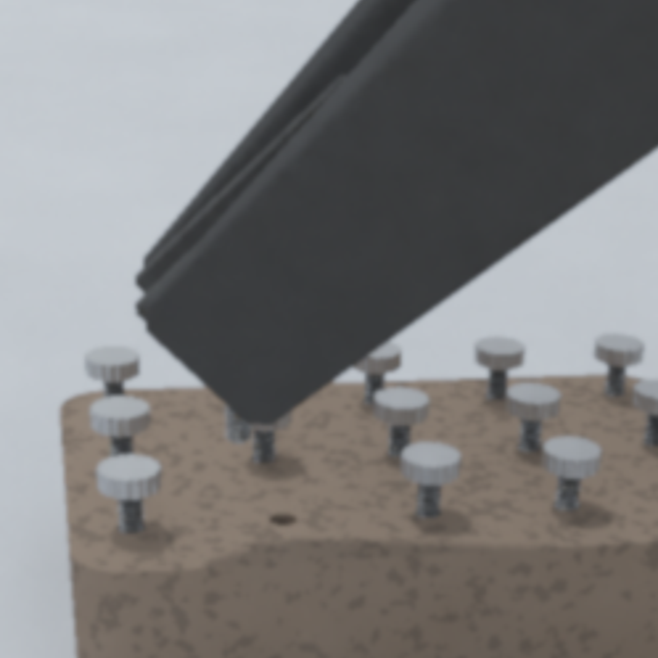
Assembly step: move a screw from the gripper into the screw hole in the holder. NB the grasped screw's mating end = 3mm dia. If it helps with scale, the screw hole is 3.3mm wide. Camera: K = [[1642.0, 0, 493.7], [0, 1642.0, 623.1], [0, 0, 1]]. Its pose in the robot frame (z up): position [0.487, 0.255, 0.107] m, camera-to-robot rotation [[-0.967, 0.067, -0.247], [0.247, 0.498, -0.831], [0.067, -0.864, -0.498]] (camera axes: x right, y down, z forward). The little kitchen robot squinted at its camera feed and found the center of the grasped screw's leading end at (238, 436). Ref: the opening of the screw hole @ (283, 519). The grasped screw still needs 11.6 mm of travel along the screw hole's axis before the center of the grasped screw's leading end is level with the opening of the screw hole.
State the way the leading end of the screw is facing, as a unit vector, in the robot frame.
[-0.02, -0.23, -0.97]

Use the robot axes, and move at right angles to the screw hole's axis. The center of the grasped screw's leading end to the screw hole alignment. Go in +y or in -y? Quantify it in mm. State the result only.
1.4 mm -y

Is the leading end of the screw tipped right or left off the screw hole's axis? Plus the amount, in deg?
Hard to tell from this view: somewhere between 9 degrees left and 19 degrees right. I'd look again from closer, or from another side.

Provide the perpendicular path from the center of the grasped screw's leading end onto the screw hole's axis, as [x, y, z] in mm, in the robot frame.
[-5.4, -1.4, 0.0]

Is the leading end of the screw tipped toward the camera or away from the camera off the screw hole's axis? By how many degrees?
Can't tell exactly from this view: probably between 1 degree away and 29 degrees away. I'd look again from closer, or from another side.

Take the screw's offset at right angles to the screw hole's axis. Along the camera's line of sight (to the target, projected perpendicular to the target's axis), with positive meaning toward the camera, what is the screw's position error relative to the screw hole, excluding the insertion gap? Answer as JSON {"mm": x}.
{"mm": 2.1}

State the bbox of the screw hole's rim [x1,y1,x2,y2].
[269, 513, 297, 525]

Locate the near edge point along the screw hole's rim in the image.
(283, 525)

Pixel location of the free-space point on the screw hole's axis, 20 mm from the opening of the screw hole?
(283, 362)

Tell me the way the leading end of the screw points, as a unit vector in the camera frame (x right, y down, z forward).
[-0.10, 0.72, 0.68]

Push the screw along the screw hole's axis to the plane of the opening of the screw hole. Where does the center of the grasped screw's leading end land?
(239, 527)
